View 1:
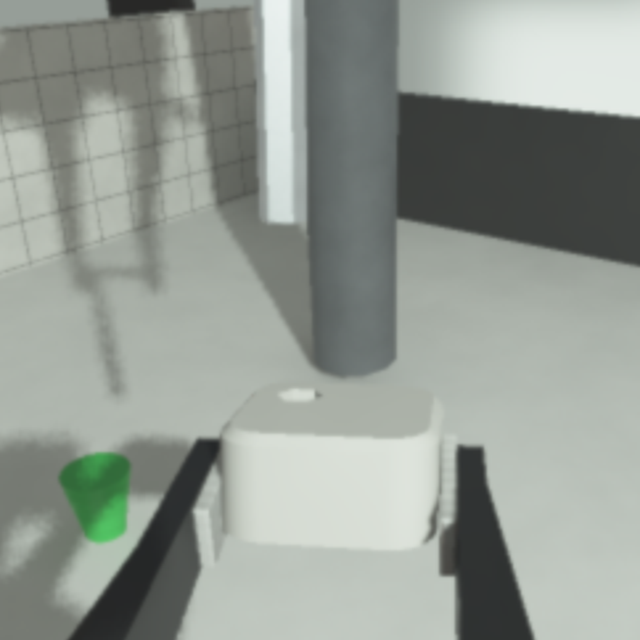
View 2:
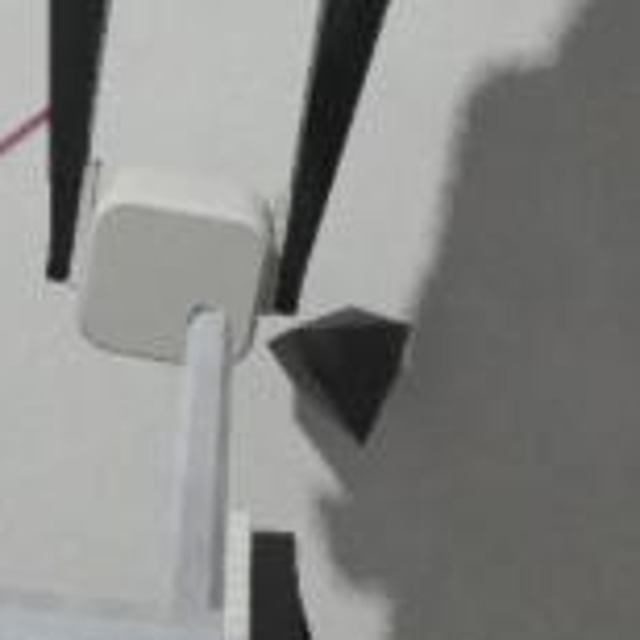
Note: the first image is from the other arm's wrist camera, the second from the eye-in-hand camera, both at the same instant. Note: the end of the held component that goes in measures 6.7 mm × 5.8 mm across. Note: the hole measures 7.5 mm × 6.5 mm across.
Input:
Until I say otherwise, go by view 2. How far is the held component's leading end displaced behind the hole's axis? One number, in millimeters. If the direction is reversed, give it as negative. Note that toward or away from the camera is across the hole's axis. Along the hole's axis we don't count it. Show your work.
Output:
View 2: leading end at (211, 326), hole at (206, 323)
View 1: leading end at (283, 221), hole at (300, 394)
Let g be the gap along the axis, d the offset away from view 2's camera, and s the offset to the right in view 2
s ≈ 0.9 mm
In view 2 it looks 0.3 mm out along the axis: 0.41 g + 0.91 d = 0.3
In view 1 it looks 24.5 mm out along the axis: 0.96 g + 0.28 d + 0.03 s = 24.5
Solving: g = 29.2 mm, d = -12.8 mm
Answer: -12.8
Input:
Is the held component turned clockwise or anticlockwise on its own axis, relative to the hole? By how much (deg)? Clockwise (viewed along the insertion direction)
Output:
Hard to tell from this view: probably between 4 deg clockwise and 25 deg anticlockwise. I'd look again from closer, or from another side.
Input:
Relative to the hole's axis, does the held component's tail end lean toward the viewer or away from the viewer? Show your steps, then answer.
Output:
If it were straight, the held component would be seen about 24° from end-on
It's seen about 21° from end-on
Its tail end leans 24 - 21 = 3° toward the viewer, so its leading end points away from the viewer
Answer: Toward
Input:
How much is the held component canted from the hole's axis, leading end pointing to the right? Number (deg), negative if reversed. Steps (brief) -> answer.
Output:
Leading end at (211, 326)
50 mm back along its center line: (199, 480)
If it were straight, that would be at (196, 498)
The difference has a component of 1.3 px to the right
At about 8.47 px/mm, that's 1.3 / 8.47 = 0.2 mm
Its tail end leans asin(0.2 / 50) = 0° that way
Answer: 0
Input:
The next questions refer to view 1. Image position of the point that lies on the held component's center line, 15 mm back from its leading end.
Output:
(281, 112)
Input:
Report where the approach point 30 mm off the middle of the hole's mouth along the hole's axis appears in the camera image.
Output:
(298, 209)
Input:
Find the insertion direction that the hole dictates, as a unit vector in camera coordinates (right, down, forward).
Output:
[-0.02, 0.98, 0.21]
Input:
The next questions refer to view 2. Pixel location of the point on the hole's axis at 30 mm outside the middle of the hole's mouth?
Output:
(198, 401)
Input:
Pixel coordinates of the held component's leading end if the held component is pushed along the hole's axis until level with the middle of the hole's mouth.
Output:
(217, 257)
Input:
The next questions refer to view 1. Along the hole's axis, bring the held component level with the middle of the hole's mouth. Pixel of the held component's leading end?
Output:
(285, 418)
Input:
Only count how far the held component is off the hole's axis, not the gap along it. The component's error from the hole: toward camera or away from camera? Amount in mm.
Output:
Toward camera, 12.5 mm.
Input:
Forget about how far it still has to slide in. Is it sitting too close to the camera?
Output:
Yes
